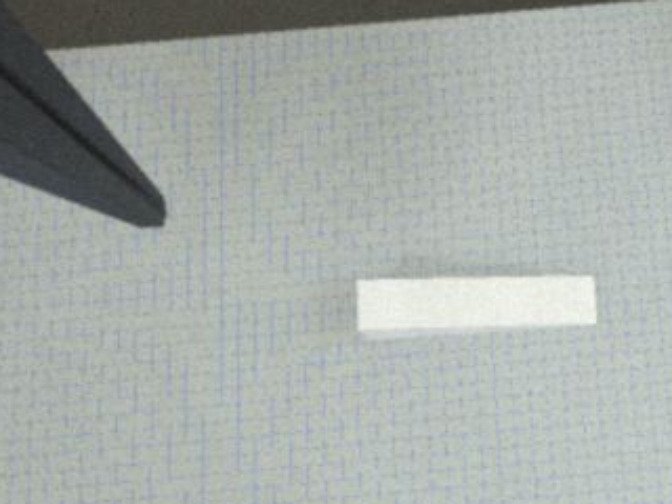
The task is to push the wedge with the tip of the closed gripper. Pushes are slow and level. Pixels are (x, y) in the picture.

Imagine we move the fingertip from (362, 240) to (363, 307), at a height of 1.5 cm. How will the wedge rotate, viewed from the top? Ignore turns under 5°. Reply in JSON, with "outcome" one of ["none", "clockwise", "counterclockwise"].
{"outcome": "counterclockwise"}
